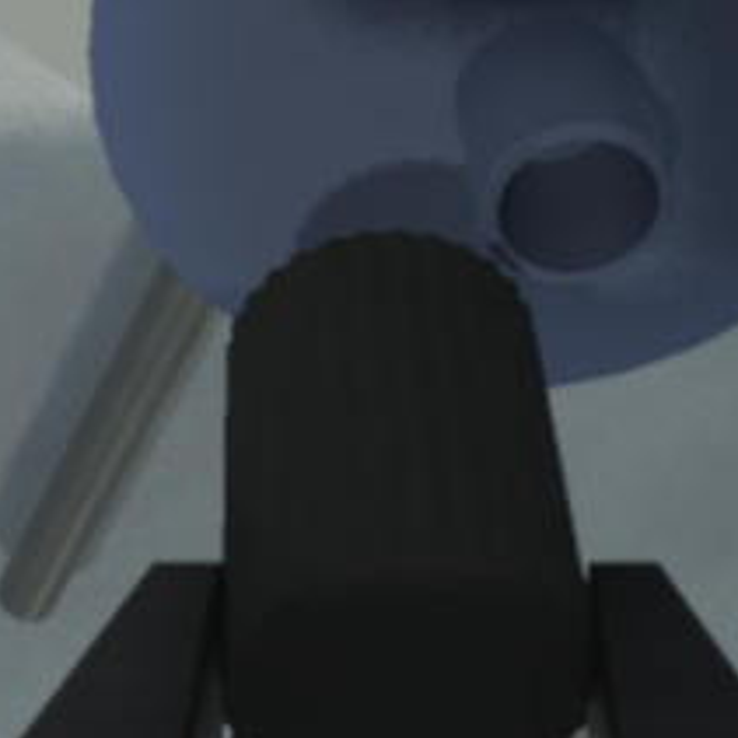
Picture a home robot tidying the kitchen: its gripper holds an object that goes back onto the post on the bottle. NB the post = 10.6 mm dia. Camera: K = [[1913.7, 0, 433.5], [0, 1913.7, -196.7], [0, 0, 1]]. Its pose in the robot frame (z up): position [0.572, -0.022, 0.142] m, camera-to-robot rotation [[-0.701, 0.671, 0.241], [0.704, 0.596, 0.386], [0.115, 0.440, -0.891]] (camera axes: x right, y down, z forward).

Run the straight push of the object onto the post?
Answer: No. Shift the object 0.0116 m to the right and 0.0047 m toward the viewer. Then slide it straight on.
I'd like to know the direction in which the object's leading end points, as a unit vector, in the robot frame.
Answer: [-0.02, 0.02, -1.00]
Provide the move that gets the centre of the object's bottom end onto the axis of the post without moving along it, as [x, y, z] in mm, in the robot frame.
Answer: [-12.2, 2.9, 0.0]
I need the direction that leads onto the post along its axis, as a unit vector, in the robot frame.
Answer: [0.00, 0.00, -1.00]
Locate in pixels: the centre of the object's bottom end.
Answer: [382, 353]
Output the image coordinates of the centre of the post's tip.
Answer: [579, 207]
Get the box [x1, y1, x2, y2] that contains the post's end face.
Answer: [480, 124, 677, 286]
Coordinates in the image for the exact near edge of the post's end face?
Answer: [565, 126]
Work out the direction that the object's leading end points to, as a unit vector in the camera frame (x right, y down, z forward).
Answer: [-0.09, -0.44, 0.89]
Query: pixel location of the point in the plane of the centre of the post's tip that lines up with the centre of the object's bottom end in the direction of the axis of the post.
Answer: [377, 321]
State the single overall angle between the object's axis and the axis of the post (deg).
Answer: 2°
